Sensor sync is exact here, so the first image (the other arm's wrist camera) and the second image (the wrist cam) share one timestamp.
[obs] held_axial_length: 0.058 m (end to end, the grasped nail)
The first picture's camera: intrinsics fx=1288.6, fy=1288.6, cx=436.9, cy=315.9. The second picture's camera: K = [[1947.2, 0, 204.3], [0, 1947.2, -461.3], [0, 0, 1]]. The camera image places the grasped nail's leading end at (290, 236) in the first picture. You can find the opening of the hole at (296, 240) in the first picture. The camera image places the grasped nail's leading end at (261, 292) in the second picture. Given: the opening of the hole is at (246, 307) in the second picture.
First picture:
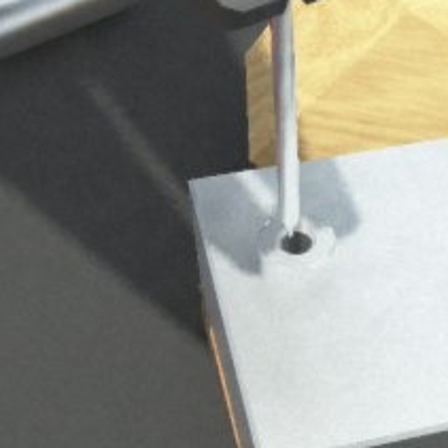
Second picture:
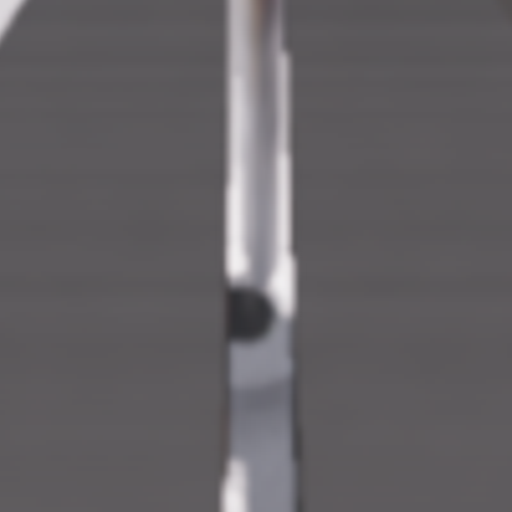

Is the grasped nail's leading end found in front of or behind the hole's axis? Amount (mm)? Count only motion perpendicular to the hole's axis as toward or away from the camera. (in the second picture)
0.3 mm behind
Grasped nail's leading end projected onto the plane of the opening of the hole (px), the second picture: (261, 303)
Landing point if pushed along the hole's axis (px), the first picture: (290, 244)
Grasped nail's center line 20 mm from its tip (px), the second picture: (259, 135)
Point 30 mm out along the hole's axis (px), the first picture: (289, 52)
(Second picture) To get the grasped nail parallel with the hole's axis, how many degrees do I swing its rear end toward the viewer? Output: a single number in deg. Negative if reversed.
0
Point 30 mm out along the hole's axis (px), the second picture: (241, 62)
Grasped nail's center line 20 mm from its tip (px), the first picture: (285, 115)
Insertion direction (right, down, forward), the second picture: [0.02, 0.73, 0.69]
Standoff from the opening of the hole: 1.6 mm
